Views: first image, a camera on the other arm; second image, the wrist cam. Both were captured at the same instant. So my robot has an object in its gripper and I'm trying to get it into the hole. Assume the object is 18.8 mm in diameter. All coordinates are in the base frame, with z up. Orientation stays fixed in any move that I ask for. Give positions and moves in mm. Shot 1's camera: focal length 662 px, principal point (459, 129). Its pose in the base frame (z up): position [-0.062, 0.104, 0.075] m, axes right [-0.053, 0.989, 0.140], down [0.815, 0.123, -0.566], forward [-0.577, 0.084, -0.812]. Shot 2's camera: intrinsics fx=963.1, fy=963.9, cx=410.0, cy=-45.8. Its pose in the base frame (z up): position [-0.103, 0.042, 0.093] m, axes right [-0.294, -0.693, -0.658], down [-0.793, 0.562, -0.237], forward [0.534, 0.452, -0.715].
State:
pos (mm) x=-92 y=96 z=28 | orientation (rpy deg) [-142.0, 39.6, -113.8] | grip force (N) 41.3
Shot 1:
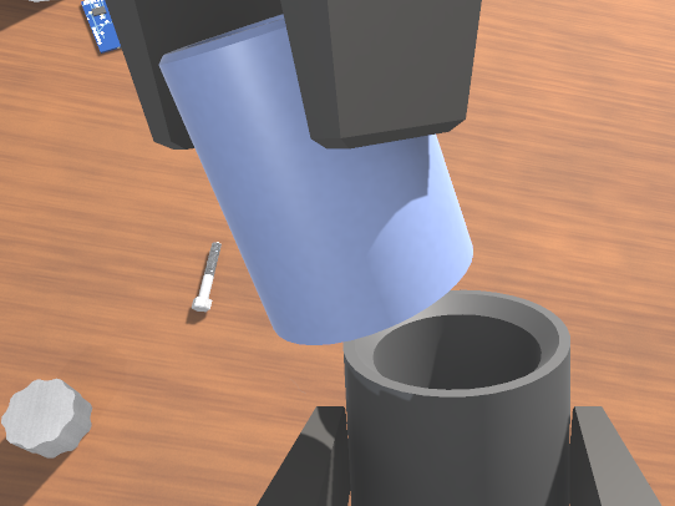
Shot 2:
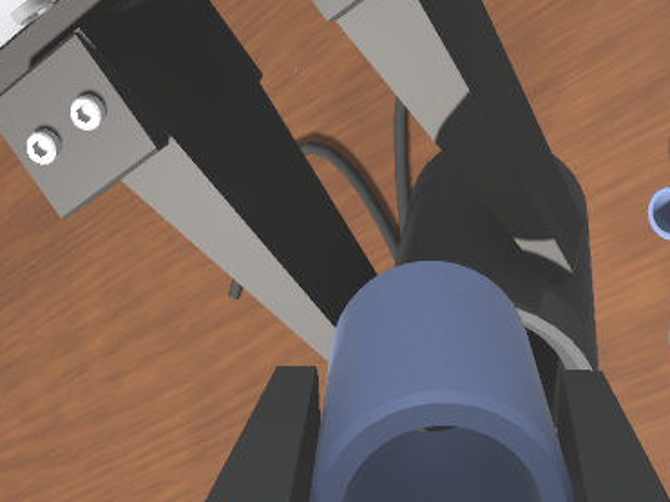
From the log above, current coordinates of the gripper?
x=-92 y=96 z=28

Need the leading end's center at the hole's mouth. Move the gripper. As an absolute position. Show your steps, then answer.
Now at x=-92 y=96 z=28
Move by x=-2 y=10 z=-19
x: -92 - 2 = -94
y: 96 + 10 = 106
z: 28 - 19 = 9
Final answer: x=-94 y=106 z=9

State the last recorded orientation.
[-142.0, 39.6, -113.8]

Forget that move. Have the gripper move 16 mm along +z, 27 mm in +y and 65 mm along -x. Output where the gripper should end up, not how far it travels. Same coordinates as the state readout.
x=-157 y=123 z=44
